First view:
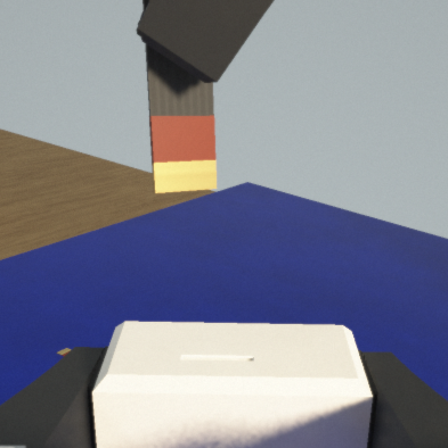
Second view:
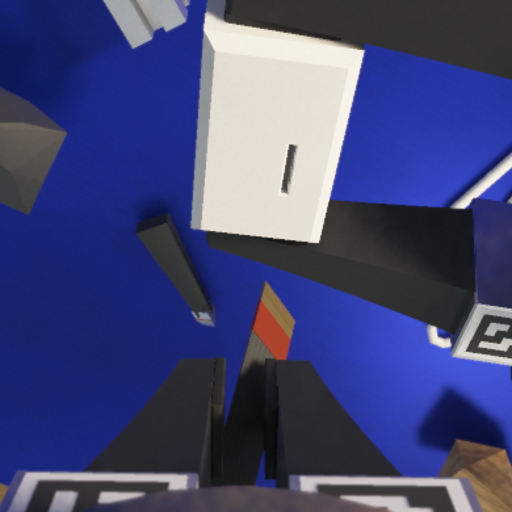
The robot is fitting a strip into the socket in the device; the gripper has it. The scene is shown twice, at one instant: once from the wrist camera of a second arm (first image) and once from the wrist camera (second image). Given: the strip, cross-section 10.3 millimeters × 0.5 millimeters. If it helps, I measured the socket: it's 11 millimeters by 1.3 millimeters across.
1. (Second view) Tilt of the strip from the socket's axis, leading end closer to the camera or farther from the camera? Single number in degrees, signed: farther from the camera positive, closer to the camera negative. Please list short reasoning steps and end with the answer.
If it were straight, the strip would be seen about 49° from end-on
It's seen about 51° from end-on
Its tail end leans 51 - 49 = 2° farther from the camera, so its leading end points closer to the camera
So: -2
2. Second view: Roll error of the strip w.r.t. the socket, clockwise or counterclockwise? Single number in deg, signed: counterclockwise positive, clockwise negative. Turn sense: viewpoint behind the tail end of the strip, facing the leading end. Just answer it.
36
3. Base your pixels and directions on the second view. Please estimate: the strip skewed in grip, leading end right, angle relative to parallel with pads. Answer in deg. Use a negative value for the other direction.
12
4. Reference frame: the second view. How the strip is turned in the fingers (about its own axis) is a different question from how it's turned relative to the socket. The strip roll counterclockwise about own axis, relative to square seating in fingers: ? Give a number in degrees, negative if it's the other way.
31
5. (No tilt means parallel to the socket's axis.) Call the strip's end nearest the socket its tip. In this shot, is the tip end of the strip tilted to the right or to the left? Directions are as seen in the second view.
It's tilted to the right.
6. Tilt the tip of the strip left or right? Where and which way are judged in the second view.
Left
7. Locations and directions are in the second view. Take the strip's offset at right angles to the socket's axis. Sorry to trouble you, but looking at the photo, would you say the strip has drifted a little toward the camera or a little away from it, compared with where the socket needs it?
away
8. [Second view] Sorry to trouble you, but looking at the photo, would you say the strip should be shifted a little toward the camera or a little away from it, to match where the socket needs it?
toward
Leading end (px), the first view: (185, 190)
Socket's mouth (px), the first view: (217, 357)
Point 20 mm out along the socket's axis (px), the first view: (218, 234)
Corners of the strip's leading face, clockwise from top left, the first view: (153, 192), (214, 188), (216, 188), (155, 193)
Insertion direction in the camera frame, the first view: [-0.02, 0.88, 0.48]
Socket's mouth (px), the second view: (288, 171)
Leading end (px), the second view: (279, 301)
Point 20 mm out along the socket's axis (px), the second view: (284, 254)
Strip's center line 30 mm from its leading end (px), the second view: (240, 456)
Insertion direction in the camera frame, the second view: [0.04, -0.85, 0.53]
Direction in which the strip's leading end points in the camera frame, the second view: [0.20, -0.84, 0.50]
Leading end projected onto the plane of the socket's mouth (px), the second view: (284, 191)
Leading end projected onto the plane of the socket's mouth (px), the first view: (188, 357)
